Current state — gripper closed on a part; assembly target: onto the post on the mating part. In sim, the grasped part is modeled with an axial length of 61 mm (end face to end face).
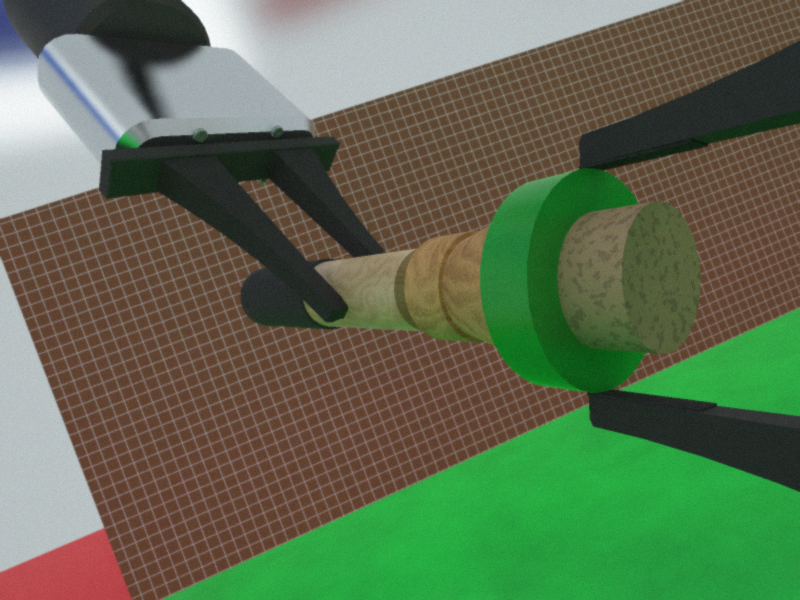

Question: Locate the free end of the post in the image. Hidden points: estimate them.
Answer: (427, 289)

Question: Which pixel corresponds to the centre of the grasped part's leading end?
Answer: (444, 288)

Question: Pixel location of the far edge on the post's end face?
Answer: (458, 288)

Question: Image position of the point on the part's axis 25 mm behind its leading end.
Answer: (513, 284)

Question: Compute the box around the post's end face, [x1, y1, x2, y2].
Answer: [394, 247, 458, 331]

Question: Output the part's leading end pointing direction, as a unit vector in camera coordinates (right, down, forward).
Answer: [-0.59, 0.01, 0.81]

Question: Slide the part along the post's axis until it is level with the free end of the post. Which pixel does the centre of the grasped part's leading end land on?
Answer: (427, 289)
